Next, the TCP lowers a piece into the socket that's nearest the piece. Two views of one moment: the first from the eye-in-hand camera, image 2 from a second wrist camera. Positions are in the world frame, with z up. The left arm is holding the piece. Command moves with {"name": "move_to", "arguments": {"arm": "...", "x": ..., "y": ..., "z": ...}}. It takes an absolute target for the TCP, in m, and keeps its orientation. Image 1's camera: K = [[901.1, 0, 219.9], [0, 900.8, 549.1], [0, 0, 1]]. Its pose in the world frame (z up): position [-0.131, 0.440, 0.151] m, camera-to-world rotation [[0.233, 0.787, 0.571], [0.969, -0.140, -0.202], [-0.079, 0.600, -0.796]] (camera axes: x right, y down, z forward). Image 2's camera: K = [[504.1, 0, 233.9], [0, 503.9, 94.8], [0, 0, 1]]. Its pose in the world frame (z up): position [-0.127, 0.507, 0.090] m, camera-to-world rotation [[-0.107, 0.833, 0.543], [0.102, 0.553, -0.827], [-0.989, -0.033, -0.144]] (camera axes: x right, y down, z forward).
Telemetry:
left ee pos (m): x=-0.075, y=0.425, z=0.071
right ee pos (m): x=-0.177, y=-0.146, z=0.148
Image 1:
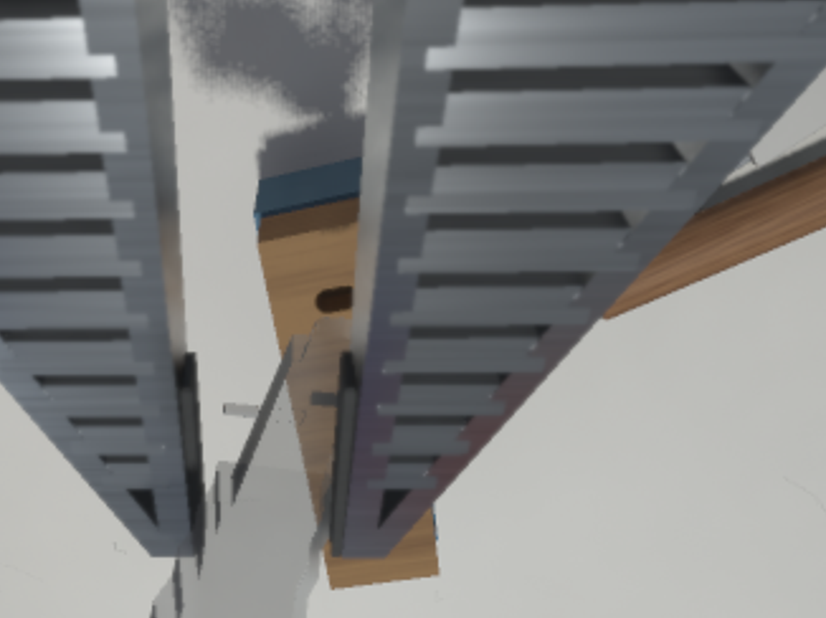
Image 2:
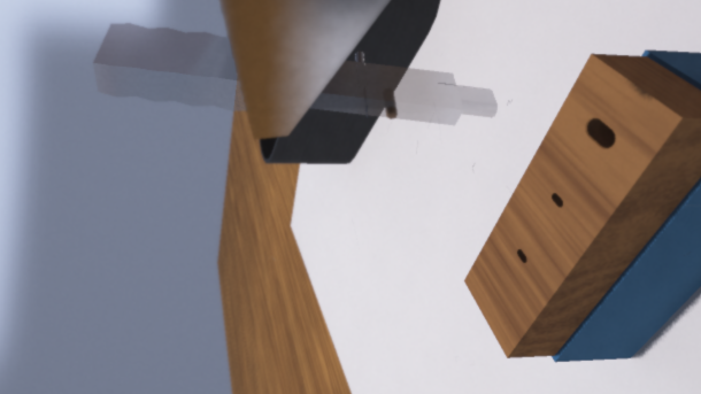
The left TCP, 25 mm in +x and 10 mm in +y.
{"name": "move_to", "arguments": {"arm": "left", "x": -0.050, "y": 0.435, "z": 0.071}}
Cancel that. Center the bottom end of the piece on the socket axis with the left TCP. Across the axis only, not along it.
{"name": "move_to", "arguments": {"arm": "left", "x": -0.068, "y": 0.425, "z": 0.071}}
